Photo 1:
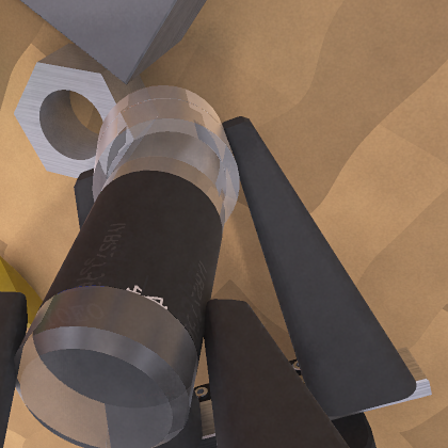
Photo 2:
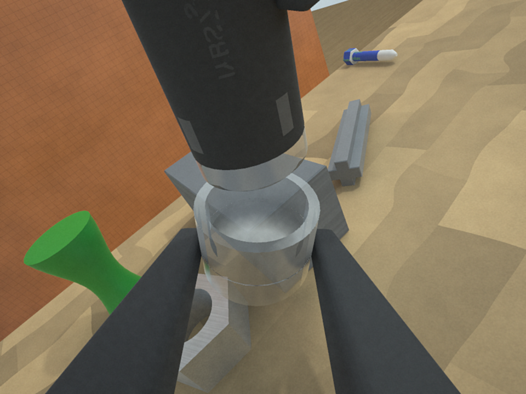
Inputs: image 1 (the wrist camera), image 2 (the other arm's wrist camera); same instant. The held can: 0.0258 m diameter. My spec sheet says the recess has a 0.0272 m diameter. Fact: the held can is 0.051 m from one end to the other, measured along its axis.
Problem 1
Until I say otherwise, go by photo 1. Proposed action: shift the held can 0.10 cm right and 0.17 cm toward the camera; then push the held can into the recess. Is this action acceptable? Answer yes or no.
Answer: No. That move goes the wrong way. Swing the held can's tail end 14 deg right and 4 deg toward the camera, pivoting on its leading end. Move the held can 0.10 cm right and 0.17 cm away from the camera. Then slide it straight in.
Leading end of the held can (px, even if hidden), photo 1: x=163, y=207
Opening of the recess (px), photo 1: x=165, y=189
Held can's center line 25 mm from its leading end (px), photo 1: x=136, y=285
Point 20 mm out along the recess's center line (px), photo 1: x=170, y=234
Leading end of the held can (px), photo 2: x=255, y=161
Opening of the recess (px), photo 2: x=257, y=202
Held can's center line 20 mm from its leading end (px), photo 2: x=231, y=80
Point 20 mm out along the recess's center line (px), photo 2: x=257, y=135
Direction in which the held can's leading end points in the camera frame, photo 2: [0.22, 0.73, 0.65]
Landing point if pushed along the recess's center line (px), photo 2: x=255, y=197
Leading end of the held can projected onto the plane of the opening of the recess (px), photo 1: x=160, y=182

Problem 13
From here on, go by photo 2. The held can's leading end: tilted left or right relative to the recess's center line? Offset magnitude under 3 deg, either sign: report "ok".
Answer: Right
